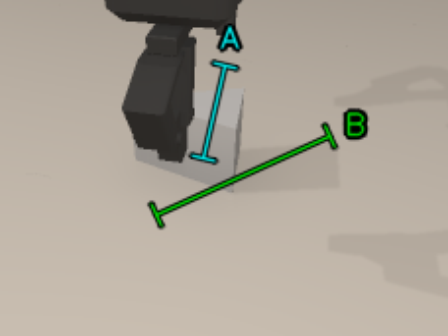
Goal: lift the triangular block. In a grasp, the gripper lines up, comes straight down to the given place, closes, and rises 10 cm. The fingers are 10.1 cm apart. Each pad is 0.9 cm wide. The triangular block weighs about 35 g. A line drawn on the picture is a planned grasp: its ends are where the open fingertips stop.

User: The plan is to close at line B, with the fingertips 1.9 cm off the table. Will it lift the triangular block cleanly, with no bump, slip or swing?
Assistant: No
